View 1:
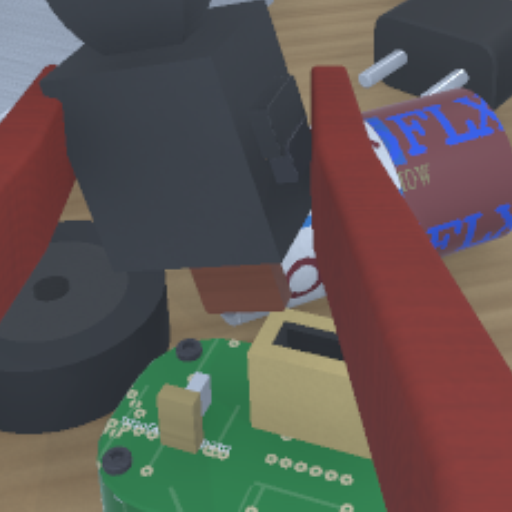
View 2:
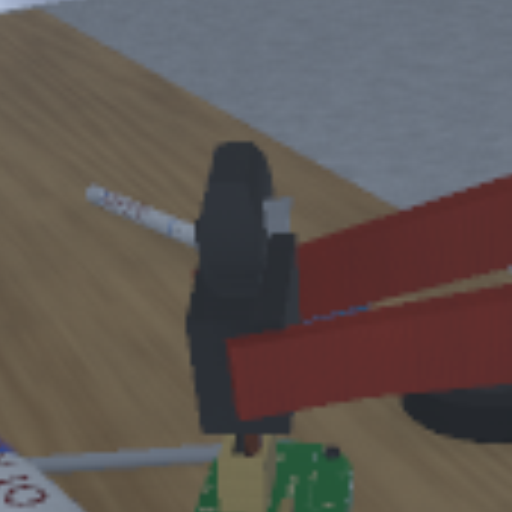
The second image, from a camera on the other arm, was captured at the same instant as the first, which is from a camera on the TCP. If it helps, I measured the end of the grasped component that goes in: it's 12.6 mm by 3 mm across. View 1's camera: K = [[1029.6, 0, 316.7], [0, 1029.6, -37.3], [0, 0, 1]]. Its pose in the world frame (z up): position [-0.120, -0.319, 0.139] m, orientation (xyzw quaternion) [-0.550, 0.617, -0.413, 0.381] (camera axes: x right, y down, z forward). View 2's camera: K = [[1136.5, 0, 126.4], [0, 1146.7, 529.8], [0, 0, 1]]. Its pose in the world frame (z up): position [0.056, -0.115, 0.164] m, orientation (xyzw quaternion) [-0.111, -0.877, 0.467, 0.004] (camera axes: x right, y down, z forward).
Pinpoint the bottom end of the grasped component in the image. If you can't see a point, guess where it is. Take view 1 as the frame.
(249, 306)
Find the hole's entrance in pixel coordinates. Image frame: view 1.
(325, 343)
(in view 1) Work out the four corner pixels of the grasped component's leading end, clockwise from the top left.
(216, 301), (290, 298), (284, 311), (208, 313)
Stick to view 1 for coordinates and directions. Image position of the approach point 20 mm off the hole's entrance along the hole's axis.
(323, 227)
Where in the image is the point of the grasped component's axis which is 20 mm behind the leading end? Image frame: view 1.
(205, 183)
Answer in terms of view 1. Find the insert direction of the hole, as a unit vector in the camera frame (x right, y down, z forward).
[0.02, 0.93, 0.37]
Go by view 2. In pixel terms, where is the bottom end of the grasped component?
(257, 433)
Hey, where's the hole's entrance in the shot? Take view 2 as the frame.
(246, 438)
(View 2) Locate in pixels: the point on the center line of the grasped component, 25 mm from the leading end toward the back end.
(248, 345)
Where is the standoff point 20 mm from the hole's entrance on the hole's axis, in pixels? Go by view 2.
(243, 358)
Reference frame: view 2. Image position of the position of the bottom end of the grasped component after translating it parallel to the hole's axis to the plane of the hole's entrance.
(258, 462)
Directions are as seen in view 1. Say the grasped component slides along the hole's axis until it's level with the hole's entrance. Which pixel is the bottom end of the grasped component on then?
(251, 347)
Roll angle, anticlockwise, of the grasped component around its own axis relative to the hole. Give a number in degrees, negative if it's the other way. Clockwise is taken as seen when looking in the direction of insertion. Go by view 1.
+1
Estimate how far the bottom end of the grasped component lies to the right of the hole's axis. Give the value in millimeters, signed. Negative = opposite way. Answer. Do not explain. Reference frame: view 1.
-11
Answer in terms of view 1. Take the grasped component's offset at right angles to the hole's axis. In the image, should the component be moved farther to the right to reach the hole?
Yes
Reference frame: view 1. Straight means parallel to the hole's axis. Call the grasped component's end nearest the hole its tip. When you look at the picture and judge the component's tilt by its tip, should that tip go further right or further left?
The tip should go further left.
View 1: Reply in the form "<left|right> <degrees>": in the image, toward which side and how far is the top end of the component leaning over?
left 15
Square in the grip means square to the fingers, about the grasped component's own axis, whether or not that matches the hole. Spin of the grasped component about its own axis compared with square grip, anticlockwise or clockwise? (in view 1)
Clockwise
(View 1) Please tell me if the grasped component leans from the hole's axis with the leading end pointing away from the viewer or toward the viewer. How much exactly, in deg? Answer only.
6° toward
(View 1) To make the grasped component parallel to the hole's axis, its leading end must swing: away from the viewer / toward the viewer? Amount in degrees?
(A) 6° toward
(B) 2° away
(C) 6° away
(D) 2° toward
C
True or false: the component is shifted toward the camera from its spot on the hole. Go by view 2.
True
